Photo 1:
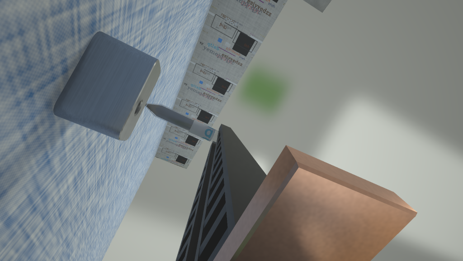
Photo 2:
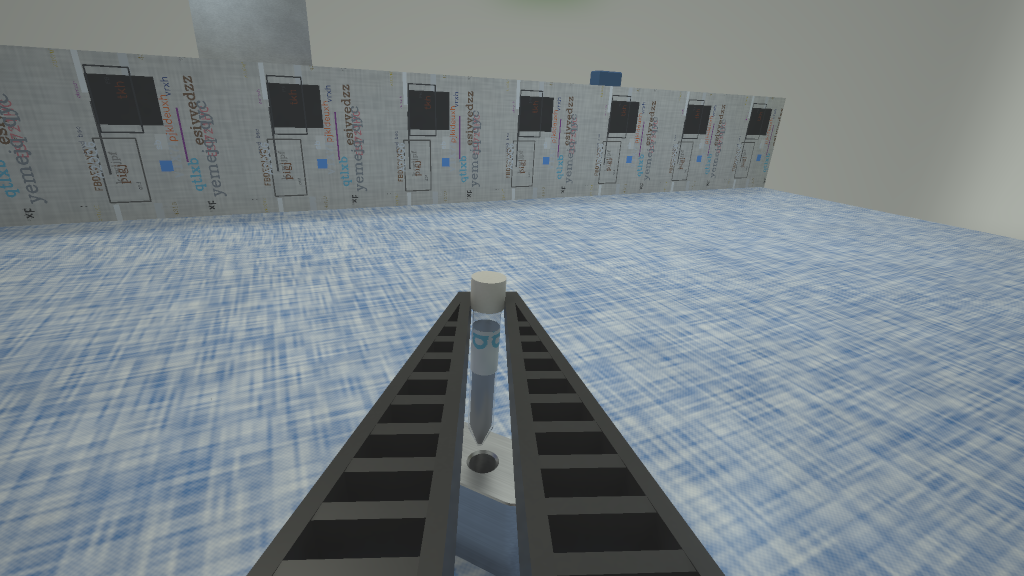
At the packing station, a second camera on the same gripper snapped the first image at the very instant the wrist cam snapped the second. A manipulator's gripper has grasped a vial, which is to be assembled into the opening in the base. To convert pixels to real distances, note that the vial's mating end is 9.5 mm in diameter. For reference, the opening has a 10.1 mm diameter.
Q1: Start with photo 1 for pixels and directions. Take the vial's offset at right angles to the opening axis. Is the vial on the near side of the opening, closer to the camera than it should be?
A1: No
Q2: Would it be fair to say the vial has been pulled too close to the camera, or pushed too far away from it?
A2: pushed
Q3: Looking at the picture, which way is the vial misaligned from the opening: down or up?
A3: Up
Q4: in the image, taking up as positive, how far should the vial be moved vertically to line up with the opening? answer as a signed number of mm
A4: -3.9 mm
